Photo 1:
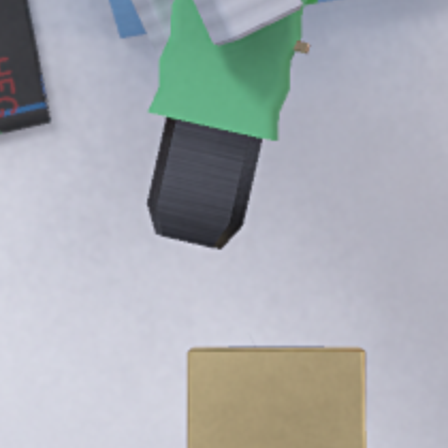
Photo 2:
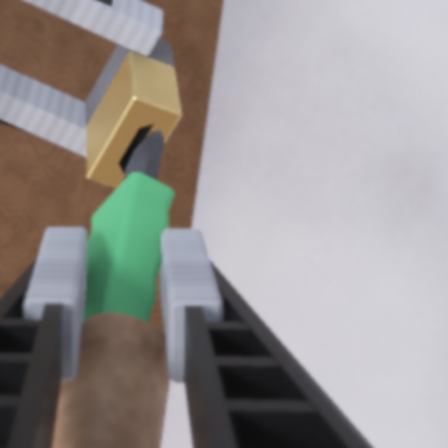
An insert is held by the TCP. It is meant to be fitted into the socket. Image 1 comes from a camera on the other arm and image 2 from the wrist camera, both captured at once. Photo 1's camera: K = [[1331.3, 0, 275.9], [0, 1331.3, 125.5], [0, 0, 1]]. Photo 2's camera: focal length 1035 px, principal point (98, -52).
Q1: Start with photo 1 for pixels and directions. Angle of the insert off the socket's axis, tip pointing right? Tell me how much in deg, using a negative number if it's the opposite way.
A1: -12
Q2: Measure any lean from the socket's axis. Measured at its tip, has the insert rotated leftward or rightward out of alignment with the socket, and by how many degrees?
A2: Leftward, 12°
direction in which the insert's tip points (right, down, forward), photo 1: [-0.22, 0.98, 0.00]
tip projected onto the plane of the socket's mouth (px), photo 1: (186, 348)
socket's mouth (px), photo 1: (276, 347)
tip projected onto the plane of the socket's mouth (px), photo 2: (141, 98)
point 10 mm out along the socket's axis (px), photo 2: (136, 183)
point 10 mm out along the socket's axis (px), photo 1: (276, 263)
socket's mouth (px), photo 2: (133, 147)
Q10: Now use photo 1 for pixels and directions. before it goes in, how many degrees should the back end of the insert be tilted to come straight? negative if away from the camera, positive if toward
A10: -8°
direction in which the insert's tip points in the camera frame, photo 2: [0.19, -0.58, 0.79]
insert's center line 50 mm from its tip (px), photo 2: (87, 416)
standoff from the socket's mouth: 12.5 mm
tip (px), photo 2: (145, 142)
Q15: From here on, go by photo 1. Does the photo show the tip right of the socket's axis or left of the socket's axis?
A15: left
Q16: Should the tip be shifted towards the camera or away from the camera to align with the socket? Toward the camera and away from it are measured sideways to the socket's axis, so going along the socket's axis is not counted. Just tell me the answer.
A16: away
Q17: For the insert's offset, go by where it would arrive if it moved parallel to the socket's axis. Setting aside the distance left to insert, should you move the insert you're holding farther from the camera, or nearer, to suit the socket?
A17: Farther
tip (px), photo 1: (187, 242)
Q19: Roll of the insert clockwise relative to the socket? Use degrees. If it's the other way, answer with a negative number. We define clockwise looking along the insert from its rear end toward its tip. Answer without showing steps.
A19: 4
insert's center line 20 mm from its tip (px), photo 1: (224, 78)
